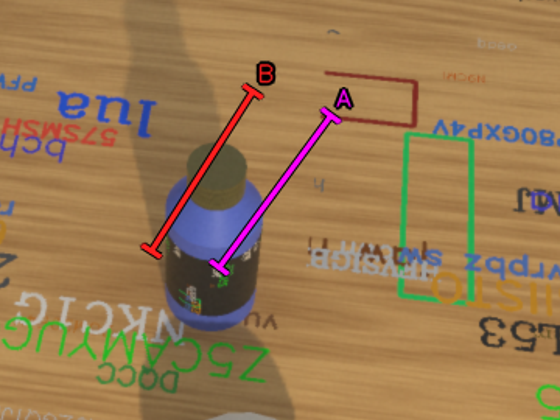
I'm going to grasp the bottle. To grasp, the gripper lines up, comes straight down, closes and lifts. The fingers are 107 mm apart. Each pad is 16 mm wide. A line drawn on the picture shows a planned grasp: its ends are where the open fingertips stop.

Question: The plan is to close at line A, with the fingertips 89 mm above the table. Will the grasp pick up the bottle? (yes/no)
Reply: no
